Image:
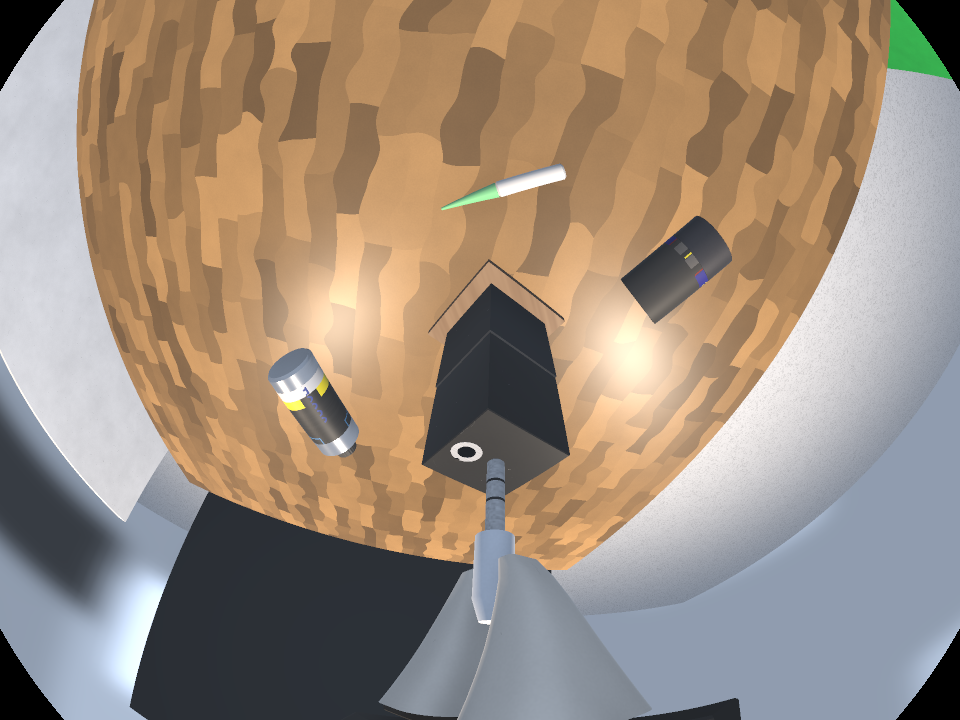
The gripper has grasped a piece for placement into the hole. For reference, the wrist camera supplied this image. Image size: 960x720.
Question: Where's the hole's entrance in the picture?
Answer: (466, 452)
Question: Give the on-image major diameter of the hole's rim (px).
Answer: 18 px
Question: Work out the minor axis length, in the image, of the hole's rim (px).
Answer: 11 px
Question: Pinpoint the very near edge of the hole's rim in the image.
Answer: (466, 446)
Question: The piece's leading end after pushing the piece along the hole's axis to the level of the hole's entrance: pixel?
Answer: (496, 448)
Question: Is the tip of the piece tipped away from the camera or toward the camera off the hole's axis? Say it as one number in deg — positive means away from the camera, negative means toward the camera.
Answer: 0.0
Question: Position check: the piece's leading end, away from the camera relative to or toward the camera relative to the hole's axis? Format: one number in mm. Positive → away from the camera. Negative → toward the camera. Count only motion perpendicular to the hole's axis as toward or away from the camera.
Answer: -3.3
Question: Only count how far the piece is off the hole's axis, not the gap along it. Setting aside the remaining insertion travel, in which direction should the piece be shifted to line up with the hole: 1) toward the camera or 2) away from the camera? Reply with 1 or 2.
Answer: 2
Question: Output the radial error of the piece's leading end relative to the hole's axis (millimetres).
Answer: 11.5 mm
